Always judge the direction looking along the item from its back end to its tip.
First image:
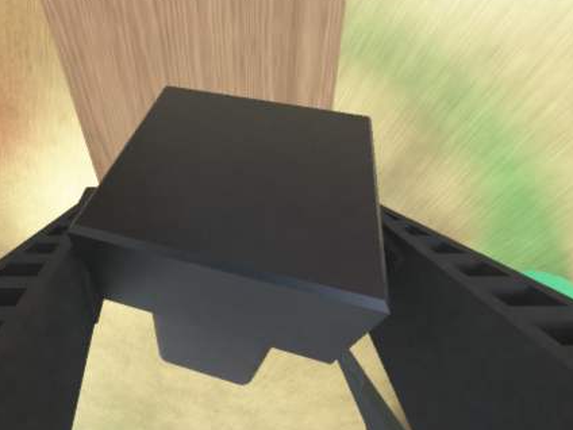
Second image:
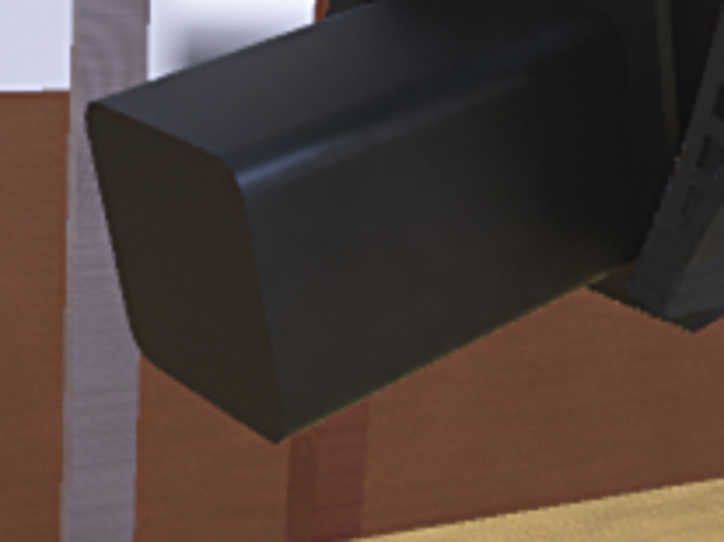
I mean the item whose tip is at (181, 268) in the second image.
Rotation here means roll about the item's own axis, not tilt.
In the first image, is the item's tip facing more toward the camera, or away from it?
Away

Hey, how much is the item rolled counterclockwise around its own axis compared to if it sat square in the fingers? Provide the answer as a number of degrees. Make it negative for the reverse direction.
-16.9

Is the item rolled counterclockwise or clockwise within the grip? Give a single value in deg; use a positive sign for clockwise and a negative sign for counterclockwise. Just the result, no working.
16.9
